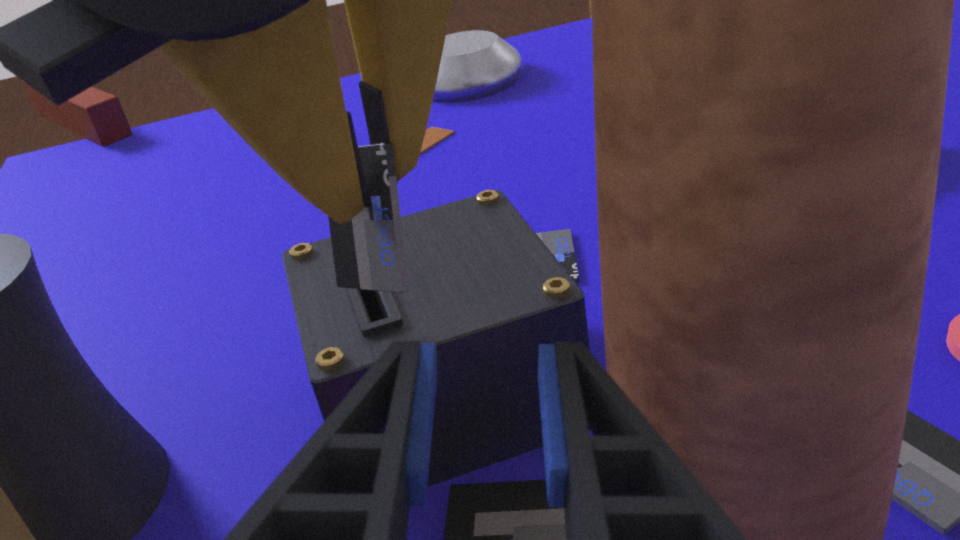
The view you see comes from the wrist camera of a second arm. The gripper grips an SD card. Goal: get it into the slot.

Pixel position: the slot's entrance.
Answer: (368, 290)

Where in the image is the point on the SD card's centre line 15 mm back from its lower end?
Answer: (363, 223)

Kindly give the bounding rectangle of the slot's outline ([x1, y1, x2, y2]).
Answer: [351, 263, 388, 321]

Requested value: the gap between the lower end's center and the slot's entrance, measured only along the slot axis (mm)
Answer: 9.9 mm

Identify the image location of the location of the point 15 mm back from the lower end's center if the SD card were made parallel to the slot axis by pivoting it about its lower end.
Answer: (356, 232)

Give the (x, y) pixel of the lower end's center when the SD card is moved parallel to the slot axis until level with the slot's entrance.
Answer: (381, 324)

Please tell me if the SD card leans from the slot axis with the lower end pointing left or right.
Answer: left

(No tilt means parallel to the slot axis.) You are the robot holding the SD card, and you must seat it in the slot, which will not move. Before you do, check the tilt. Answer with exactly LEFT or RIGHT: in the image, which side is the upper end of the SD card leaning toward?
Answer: RIGHT

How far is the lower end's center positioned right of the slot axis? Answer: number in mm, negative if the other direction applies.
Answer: 0.7

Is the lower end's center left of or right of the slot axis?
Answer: right

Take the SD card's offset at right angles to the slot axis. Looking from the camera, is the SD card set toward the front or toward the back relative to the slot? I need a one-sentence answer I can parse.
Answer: It is set toward the front.

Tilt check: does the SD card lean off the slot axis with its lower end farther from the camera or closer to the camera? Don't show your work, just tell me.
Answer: closer

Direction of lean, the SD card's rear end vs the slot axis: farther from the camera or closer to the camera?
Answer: farther

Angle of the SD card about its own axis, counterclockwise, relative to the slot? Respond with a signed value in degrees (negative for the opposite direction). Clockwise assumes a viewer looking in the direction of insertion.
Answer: 30
